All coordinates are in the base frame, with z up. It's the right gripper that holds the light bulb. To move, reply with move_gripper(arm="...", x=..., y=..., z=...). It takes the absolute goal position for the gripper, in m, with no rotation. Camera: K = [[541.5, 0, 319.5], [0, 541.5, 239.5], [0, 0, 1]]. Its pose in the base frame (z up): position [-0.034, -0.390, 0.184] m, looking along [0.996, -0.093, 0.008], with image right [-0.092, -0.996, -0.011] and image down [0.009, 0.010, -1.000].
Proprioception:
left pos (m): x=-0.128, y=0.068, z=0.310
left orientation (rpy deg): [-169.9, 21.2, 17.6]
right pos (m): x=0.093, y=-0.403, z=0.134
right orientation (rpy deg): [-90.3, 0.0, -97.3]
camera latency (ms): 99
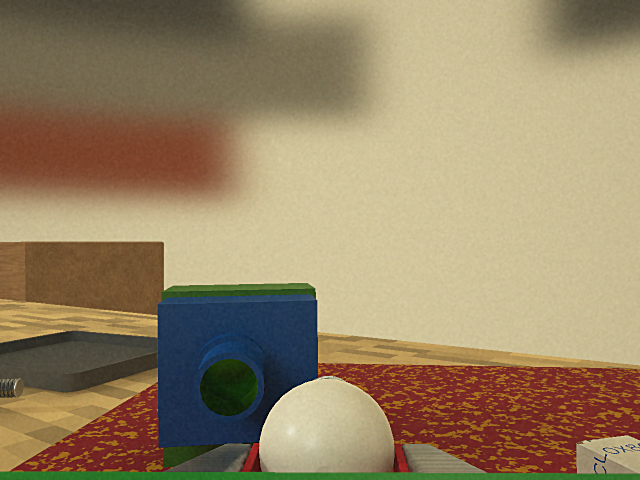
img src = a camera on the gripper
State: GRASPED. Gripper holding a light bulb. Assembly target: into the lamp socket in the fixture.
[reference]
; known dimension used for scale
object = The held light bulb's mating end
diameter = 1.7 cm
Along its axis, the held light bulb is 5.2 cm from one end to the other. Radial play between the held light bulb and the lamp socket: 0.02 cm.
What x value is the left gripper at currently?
-0.128
